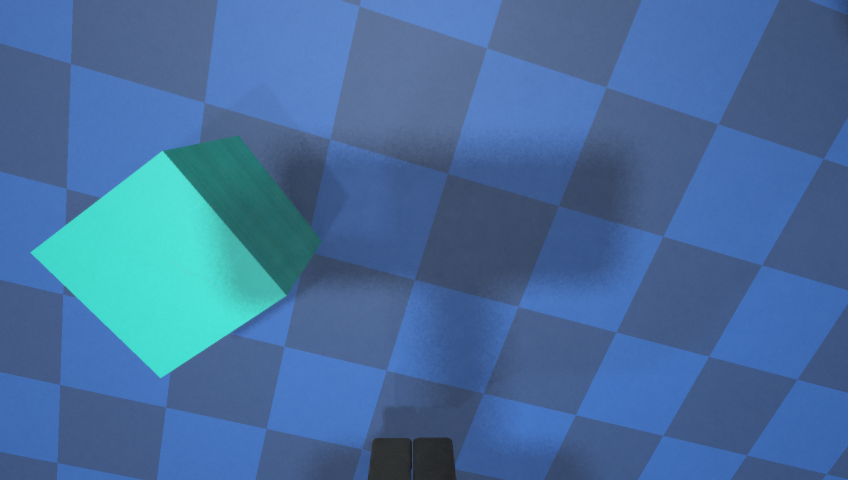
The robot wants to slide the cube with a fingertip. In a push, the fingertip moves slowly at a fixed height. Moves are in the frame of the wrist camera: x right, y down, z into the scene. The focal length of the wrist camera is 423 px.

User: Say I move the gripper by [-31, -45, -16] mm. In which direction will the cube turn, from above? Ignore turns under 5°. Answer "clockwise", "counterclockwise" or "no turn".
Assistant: counterclockwise
